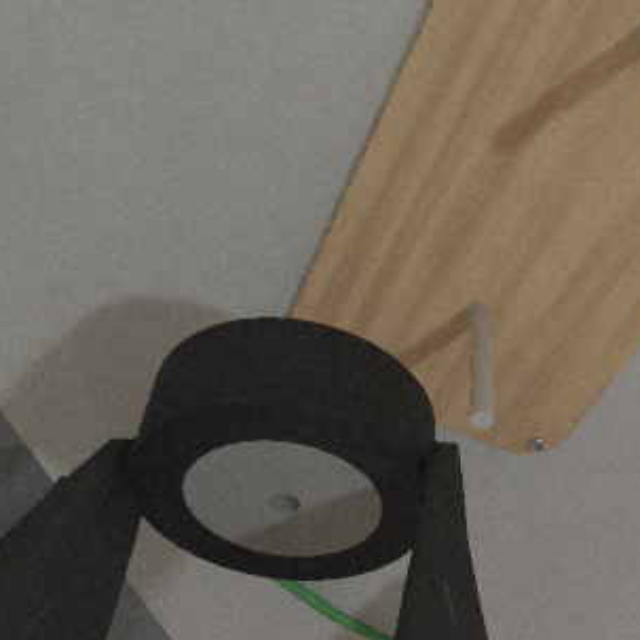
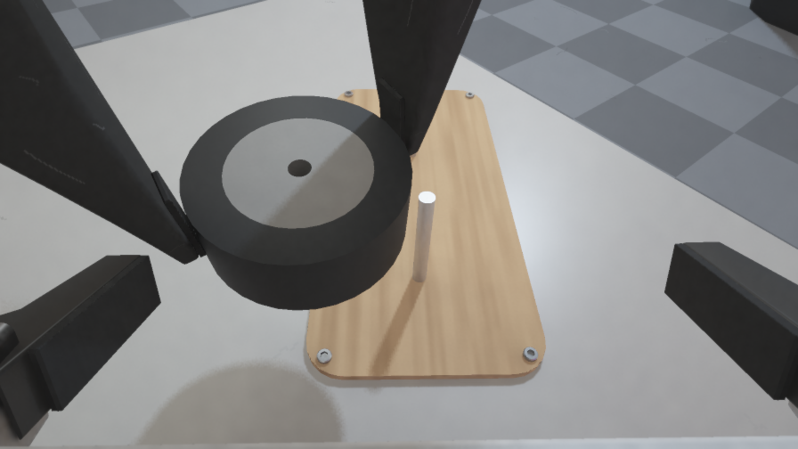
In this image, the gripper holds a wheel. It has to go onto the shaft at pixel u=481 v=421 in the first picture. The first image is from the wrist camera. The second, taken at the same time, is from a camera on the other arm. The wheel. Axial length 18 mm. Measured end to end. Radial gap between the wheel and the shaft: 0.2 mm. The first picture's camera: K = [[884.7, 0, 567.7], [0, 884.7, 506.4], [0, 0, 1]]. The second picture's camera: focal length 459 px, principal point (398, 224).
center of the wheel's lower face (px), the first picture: (300, 417)
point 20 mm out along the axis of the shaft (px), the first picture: (483, 502)
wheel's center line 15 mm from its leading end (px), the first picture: (287, 487)
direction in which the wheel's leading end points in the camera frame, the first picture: [-0.05, -0.80, 0.60]
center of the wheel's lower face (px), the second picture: (308, 222)
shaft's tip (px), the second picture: (427, 197)
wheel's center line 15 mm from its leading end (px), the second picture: (301, 178)
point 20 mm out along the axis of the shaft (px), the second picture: (433, 132)
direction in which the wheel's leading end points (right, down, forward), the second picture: [-0.06, 0.59, 0.80]
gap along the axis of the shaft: 2.8 mm
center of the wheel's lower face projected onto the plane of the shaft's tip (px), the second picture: (309, 230)
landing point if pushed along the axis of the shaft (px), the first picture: (302, 406)

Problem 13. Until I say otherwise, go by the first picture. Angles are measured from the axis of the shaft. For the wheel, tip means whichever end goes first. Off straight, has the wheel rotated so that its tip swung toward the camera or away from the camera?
Toward the camera

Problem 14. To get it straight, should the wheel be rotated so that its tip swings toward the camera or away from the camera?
Away from the camera

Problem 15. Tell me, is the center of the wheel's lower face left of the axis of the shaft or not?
yes

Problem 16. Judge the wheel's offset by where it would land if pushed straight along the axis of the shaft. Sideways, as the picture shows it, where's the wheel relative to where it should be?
Too far left

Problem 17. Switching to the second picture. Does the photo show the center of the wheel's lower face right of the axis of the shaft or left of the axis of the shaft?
left
